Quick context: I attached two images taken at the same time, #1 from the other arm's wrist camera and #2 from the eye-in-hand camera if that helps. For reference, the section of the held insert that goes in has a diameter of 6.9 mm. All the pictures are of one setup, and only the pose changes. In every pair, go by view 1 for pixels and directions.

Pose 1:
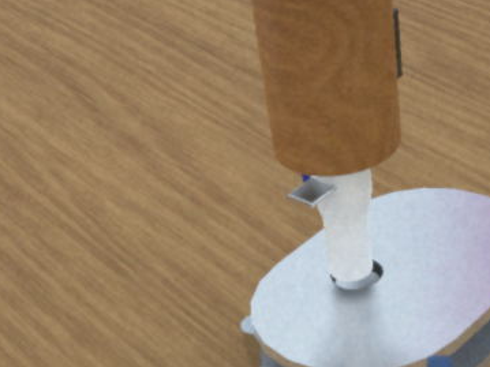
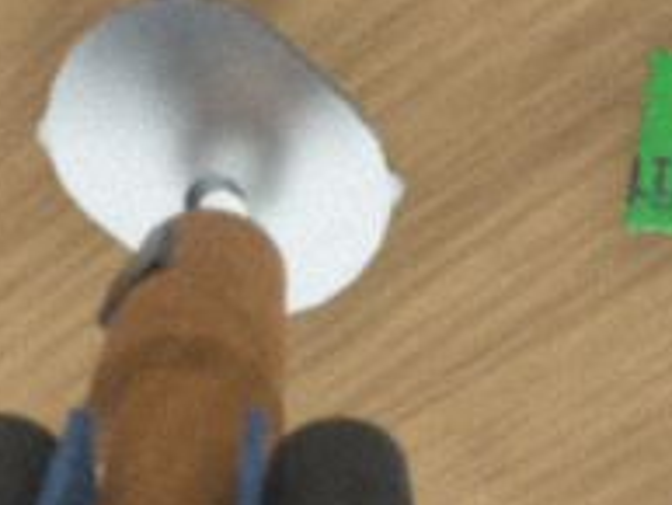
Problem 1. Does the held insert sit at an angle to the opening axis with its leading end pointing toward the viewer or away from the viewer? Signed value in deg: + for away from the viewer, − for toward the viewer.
0
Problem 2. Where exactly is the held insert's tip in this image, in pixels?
(351, 269)
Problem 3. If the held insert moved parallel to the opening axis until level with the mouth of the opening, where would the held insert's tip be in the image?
(352, 278)

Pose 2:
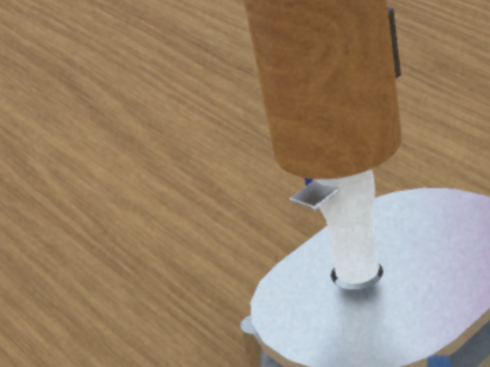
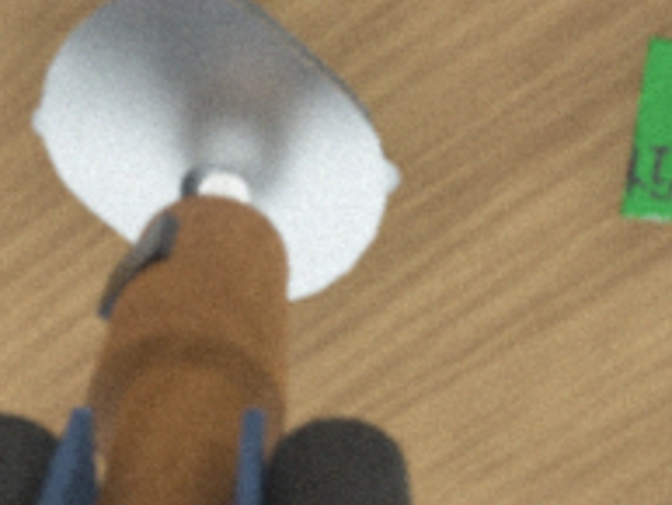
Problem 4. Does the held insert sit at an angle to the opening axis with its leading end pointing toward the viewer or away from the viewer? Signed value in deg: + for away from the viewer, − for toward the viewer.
0
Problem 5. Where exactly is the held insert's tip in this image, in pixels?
(357, 271)
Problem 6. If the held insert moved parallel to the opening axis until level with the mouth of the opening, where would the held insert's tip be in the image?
(358, 280)

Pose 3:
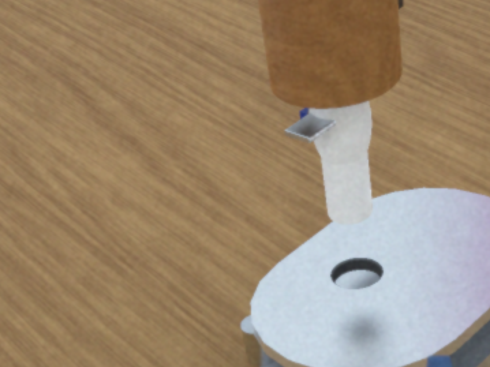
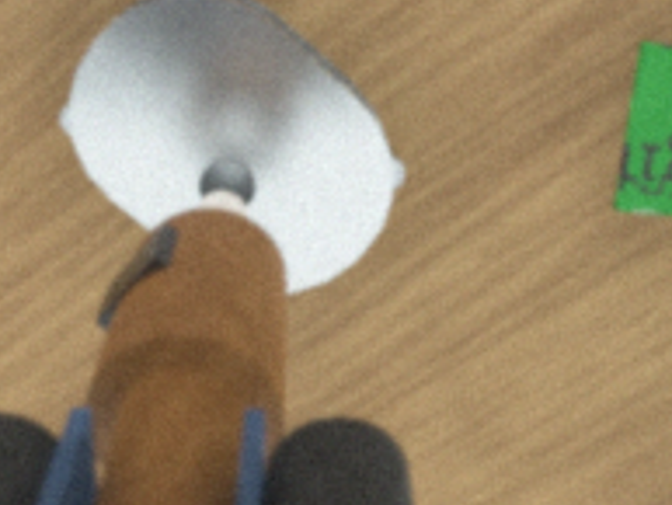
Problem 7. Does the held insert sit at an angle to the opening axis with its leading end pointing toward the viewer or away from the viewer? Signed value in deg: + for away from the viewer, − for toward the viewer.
0
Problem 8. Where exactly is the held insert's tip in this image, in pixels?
(350, 212)
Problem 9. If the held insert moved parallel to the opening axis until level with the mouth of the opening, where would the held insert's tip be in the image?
(356, 273)

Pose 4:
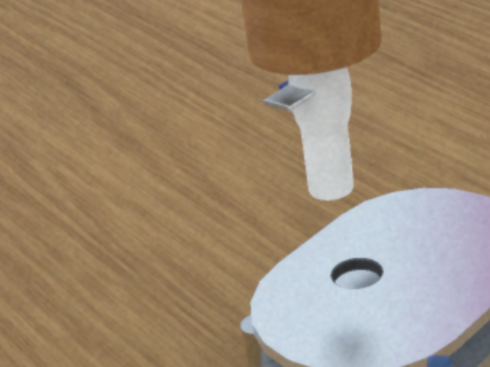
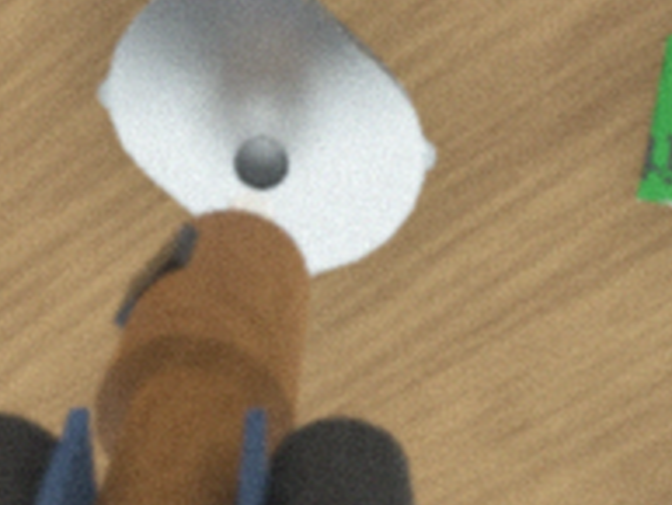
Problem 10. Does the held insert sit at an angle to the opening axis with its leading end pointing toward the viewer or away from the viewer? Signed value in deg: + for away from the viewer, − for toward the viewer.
-3
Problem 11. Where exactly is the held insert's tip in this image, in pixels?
(331, 189)
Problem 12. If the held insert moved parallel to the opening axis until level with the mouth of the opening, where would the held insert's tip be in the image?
(341, 271)
